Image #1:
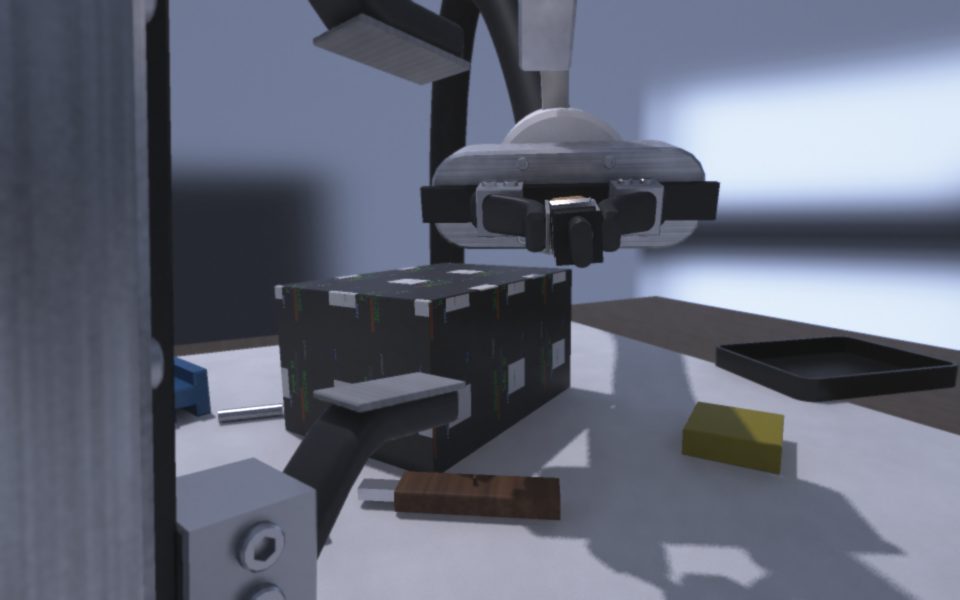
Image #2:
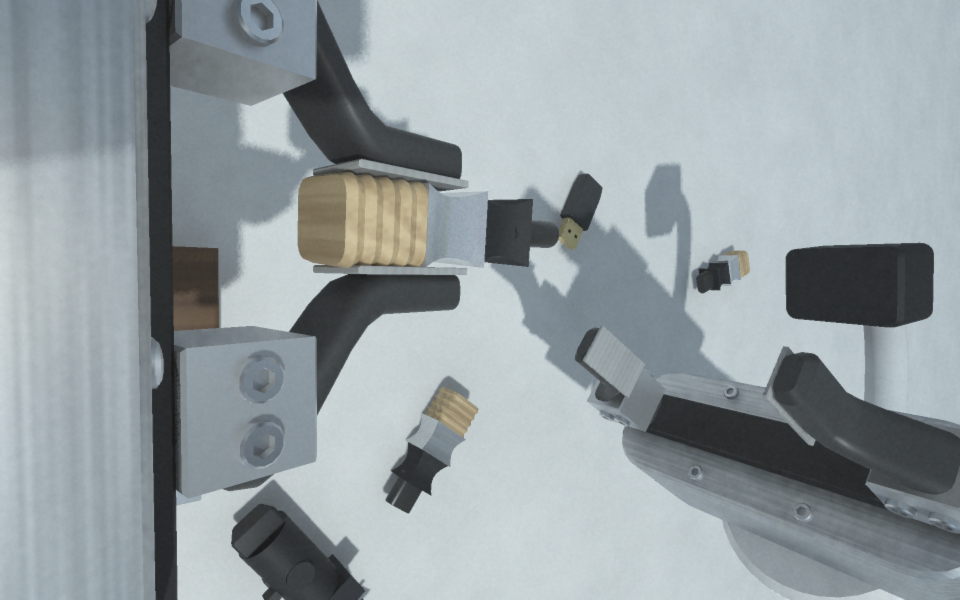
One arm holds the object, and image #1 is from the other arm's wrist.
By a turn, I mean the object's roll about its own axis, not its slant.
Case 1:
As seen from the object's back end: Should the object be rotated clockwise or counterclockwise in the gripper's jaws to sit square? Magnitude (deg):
4.2° counterclockwise
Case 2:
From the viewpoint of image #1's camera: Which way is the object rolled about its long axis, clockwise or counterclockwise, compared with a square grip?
counterclockwise
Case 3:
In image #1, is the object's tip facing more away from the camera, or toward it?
toward
